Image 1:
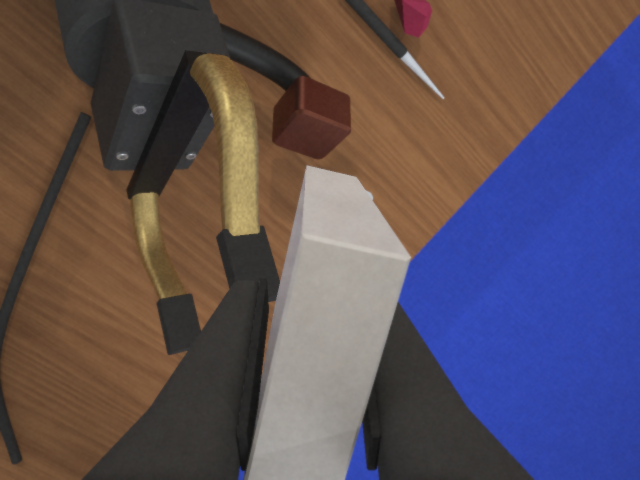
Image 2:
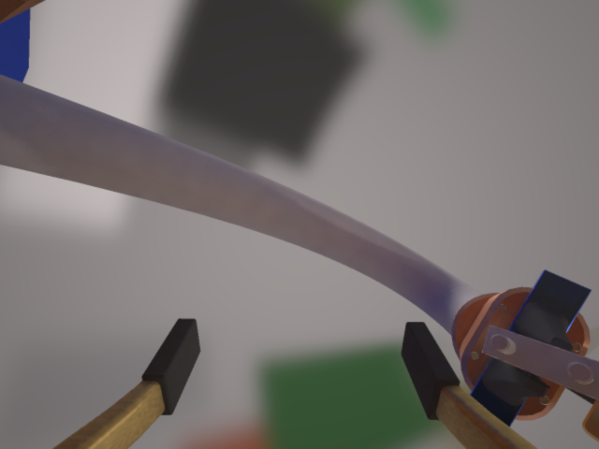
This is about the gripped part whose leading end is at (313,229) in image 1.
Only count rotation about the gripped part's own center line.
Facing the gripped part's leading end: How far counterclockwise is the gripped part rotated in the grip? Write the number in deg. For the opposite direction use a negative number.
13
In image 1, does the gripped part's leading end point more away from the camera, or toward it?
Away
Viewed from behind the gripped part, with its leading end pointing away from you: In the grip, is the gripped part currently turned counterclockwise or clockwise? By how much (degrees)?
13° clockwise
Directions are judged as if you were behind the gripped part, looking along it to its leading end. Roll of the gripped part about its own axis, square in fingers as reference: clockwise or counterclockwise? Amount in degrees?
13° clockwise
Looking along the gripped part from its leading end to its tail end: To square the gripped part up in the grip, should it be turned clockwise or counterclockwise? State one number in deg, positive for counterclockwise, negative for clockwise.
-13
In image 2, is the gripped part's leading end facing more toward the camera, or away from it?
Toward
